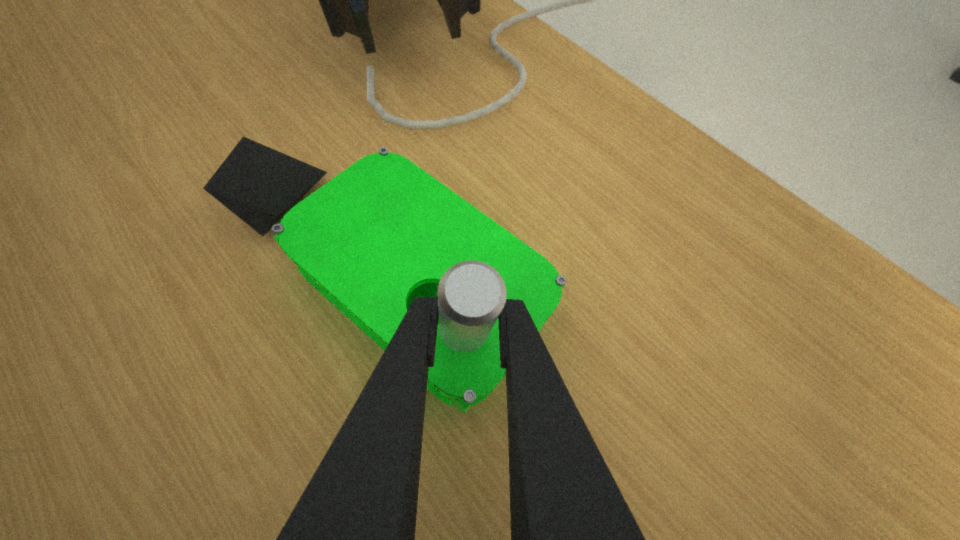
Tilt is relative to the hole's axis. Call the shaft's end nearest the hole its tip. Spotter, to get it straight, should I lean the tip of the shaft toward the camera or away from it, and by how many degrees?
Toward the camera, 5°
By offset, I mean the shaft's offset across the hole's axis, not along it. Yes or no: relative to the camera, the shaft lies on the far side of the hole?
No
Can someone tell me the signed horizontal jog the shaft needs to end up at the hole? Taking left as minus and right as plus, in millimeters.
-13.7 mm
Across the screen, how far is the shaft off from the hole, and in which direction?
13.7 mm to the right
